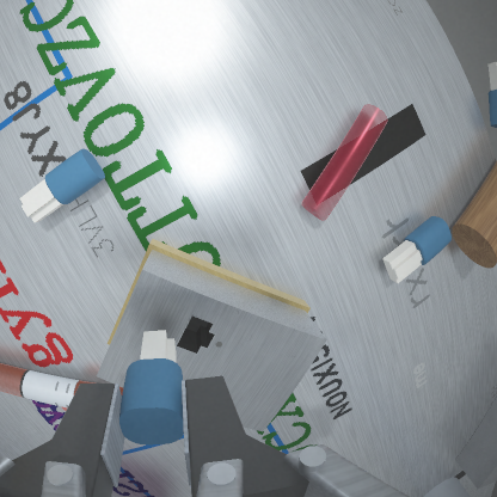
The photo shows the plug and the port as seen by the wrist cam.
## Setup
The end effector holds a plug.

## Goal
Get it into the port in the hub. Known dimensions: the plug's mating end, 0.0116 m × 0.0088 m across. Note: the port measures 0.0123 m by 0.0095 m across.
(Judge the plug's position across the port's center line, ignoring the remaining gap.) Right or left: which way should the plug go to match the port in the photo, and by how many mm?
Right, 11.2 mm

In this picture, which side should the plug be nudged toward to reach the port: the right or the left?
It should be nudged toward the right.

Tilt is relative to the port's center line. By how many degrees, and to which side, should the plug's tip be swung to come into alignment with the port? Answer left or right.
4.1 degrees, right

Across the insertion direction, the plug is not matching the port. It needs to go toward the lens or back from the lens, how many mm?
Toward the lens, 1.5 mm.

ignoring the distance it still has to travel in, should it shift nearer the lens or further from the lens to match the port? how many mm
nearer the lens, 1.5 mm

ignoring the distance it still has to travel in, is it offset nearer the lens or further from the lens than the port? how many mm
further from the lens, 1.5 mm

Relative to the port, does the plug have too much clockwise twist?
No.

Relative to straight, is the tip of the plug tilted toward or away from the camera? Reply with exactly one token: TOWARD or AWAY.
TOWARD

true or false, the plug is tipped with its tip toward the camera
true
